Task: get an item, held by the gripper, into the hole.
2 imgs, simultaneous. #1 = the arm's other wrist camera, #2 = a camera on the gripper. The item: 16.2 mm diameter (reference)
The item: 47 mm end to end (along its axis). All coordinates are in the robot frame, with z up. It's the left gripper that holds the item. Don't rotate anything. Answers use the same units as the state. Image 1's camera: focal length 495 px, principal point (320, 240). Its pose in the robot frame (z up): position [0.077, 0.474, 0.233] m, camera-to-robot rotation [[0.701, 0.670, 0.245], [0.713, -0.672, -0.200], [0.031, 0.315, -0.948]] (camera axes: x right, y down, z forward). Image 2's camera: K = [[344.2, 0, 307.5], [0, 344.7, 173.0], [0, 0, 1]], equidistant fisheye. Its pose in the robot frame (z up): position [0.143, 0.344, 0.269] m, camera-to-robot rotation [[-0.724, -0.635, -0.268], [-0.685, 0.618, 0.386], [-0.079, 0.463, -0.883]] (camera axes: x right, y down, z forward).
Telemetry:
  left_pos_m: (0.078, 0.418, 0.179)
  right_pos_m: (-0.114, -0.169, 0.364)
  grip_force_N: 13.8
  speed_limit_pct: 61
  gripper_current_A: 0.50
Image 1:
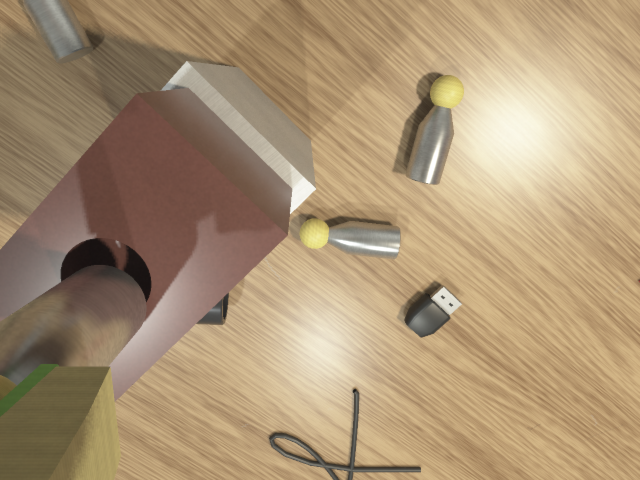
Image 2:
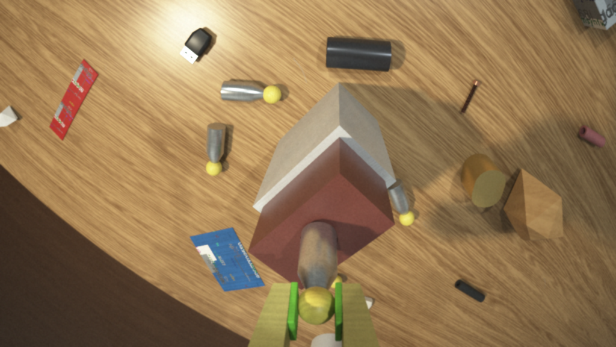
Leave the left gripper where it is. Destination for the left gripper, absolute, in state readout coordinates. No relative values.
(0.078, 0.418, 0.179)
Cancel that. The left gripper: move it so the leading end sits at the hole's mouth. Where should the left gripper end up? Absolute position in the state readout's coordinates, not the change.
(0.075, 0.421, 0.177)
